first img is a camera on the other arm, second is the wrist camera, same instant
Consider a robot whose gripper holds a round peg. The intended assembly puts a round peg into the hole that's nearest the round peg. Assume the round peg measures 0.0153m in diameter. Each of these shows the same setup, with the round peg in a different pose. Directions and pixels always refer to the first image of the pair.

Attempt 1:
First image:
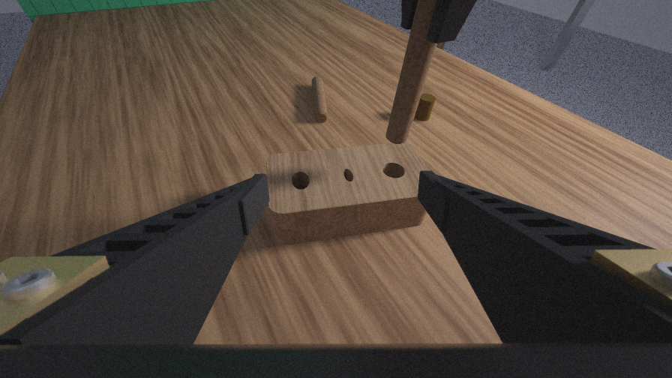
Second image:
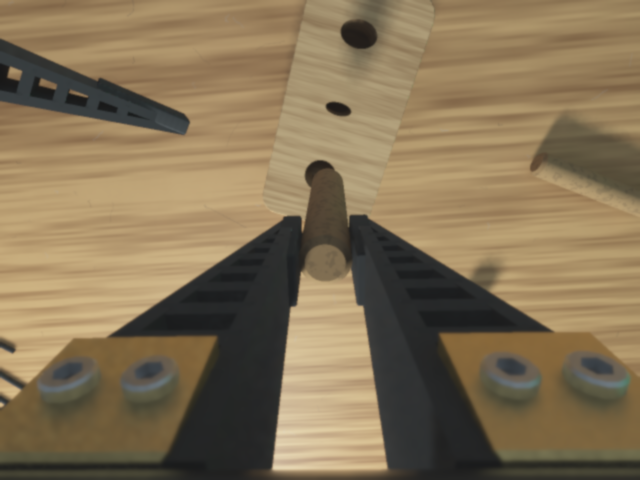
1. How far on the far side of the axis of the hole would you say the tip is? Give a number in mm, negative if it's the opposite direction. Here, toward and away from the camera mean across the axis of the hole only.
1.5
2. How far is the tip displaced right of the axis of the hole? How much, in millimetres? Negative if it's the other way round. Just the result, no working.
-4.2

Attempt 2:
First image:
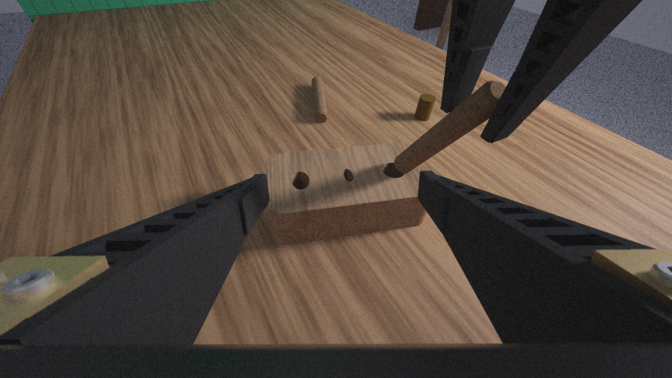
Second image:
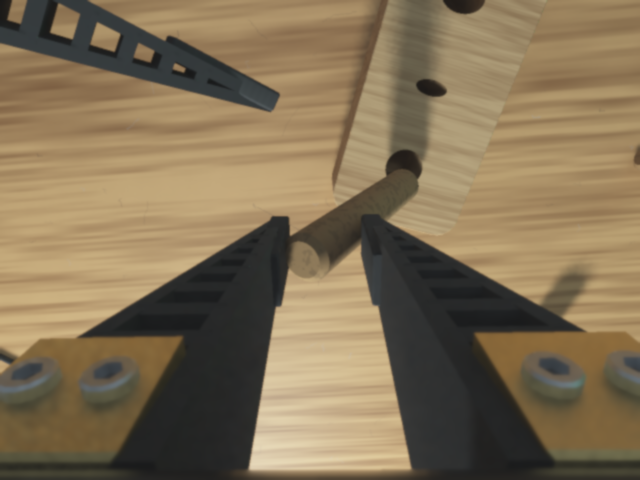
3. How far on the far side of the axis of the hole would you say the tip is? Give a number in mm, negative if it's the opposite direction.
5.0
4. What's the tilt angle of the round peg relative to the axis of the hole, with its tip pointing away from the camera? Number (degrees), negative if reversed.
19
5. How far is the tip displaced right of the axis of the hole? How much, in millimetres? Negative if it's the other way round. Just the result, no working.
5.0
